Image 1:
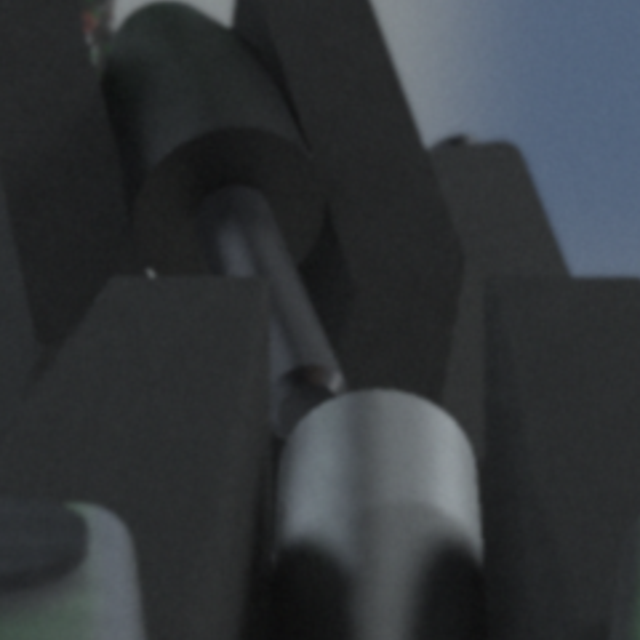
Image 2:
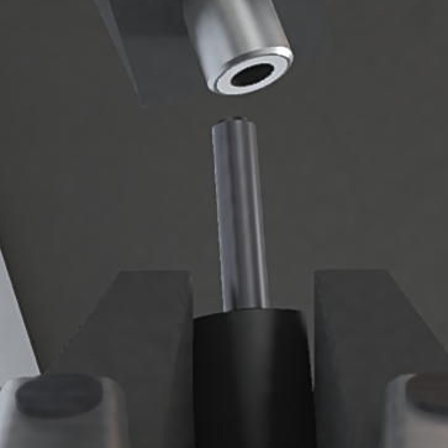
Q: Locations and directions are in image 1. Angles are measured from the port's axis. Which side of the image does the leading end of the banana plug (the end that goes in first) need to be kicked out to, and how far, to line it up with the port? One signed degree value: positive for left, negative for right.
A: 14.8°
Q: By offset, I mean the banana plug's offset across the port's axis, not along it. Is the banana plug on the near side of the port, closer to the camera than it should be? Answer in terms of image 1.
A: Yes
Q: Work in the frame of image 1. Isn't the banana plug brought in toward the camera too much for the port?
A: Yes
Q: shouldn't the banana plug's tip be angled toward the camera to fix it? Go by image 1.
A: yes
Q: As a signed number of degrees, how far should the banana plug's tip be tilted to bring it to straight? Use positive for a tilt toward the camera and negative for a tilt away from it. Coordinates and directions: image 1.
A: +2.2°
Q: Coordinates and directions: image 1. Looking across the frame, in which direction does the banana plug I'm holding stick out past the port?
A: To the left.
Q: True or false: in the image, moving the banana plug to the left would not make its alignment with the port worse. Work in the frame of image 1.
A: False
